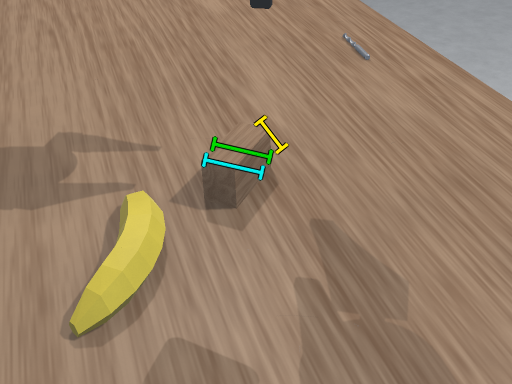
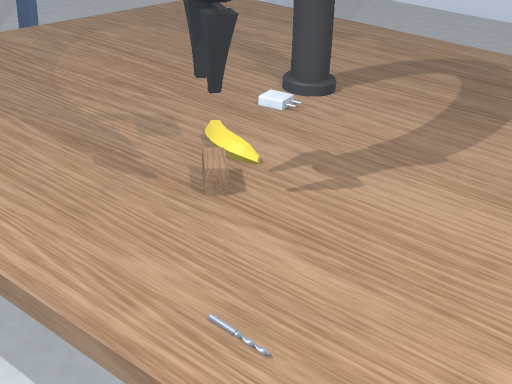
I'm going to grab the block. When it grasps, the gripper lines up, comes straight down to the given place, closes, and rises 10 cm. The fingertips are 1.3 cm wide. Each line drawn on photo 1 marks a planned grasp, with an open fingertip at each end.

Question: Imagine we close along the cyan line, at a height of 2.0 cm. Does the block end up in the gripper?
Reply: Yes.

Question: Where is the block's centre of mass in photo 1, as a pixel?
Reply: [237, 163]
